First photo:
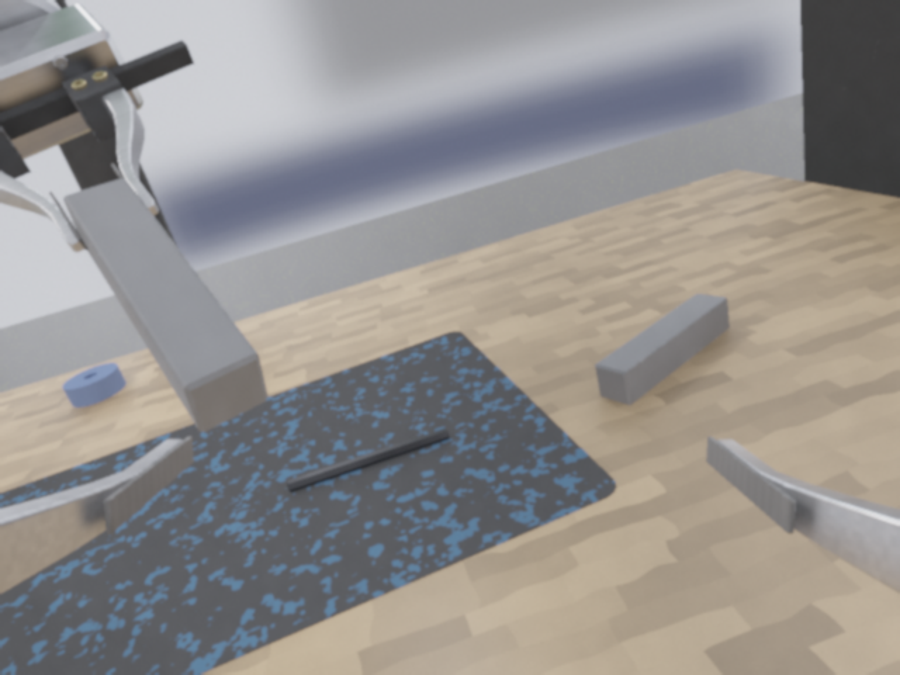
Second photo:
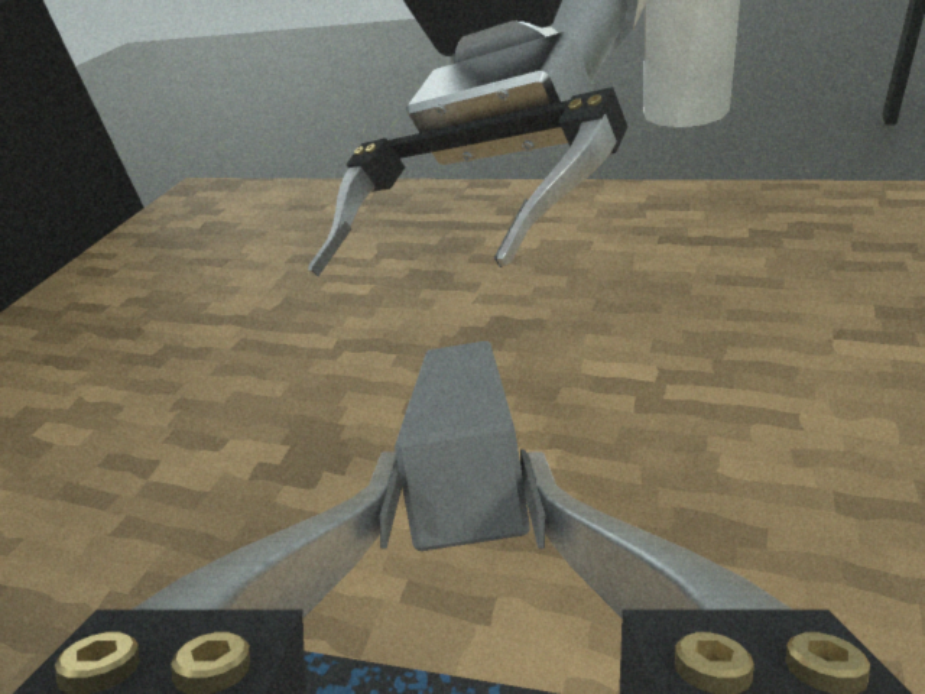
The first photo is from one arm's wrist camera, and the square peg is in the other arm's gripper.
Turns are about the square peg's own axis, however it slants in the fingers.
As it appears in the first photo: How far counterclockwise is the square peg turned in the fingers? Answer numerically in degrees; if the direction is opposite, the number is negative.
-9
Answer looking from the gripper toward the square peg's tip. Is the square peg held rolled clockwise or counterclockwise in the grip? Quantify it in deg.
Counterclockwise, 9°
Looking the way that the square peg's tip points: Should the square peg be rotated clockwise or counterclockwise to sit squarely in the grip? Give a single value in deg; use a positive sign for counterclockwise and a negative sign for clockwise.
-9
